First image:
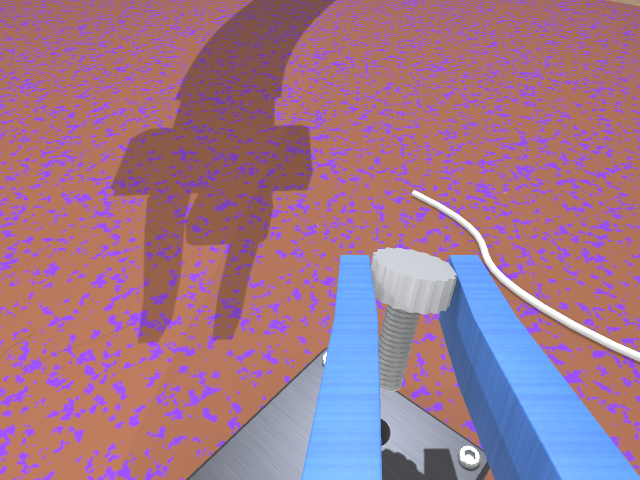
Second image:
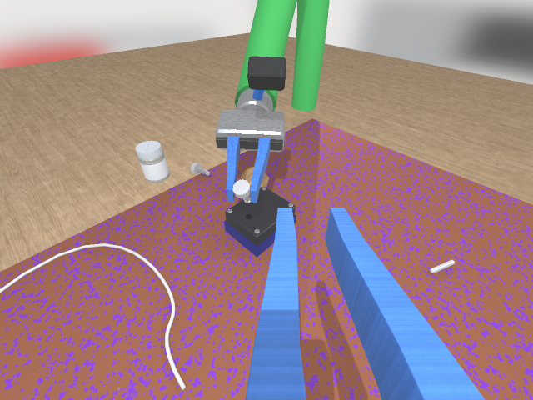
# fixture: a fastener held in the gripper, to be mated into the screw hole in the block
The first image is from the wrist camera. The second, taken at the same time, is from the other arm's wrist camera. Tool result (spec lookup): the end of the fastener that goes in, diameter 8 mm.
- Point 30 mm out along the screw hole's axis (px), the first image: (383, 366)
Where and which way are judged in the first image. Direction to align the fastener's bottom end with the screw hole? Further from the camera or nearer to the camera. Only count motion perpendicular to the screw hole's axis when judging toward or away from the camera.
Further
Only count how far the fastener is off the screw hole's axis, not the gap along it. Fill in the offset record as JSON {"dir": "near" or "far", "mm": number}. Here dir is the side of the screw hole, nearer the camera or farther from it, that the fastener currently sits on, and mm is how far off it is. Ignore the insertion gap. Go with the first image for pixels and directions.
{"dir": "near", "mm": 1.2}
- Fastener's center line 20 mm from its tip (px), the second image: (243, 192)
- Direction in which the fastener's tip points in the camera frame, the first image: [-0.17, 0.93, 0.31]
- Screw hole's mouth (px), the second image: (248, 216)
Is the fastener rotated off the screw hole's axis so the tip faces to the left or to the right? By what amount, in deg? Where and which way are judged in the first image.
5° left
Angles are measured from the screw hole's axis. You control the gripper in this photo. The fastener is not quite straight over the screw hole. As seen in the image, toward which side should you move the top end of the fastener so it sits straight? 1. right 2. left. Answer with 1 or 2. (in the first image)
2
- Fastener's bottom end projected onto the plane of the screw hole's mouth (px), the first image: (377, 436)
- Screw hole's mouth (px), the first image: (374, 431)
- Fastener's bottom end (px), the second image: (247, 200)
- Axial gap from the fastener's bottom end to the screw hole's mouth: 25.7 mm
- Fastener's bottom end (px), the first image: (385, 382)
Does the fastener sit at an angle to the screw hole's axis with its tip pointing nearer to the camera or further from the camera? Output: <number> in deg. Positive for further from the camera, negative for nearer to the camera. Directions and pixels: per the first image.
-23
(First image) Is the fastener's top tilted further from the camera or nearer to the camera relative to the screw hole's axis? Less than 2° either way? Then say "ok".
Further
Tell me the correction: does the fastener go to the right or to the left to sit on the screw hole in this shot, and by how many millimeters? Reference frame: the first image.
To the left, 1.1 millimeters
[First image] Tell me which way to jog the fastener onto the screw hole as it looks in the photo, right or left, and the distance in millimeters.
Left, 1.1 millimeters
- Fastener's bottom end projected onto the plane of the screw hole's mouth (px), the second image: (248, 215)
